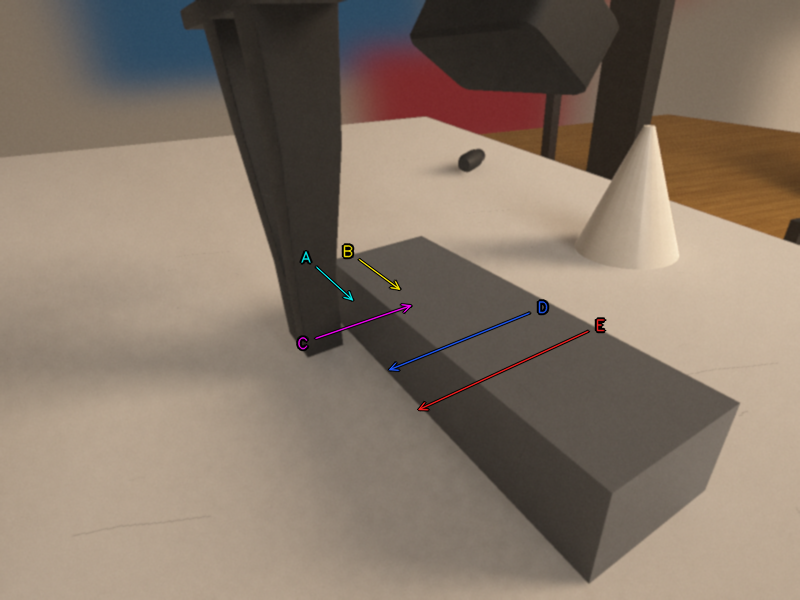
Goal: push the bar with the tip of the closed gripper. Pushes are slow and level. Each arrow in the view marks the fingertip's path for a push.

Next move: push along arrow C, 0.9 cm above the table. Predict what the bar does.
It slides, and turns clockwise by about 20° (seen from above).
